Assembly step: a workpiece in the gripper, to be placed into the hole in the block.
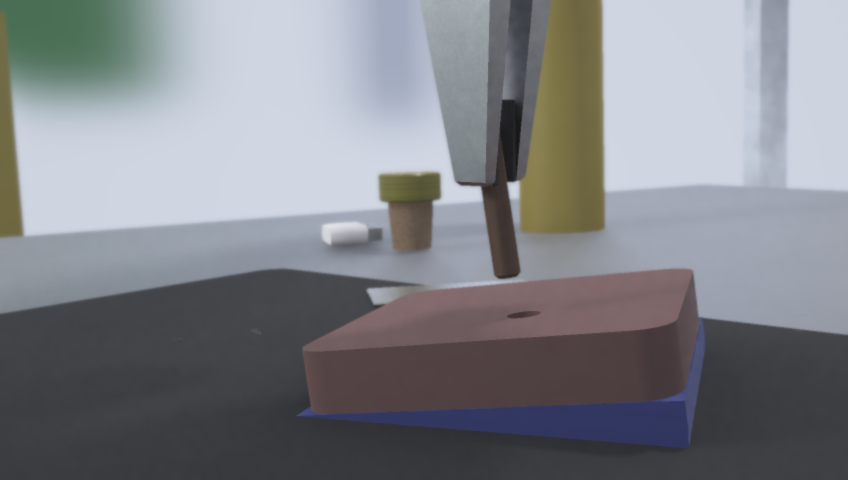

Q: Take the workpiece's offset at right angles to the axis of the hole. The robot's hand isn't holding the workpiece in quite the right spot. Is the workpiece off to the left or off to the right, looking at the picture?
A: It's off to the left.

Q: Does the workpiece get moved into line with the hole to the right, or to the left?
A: right
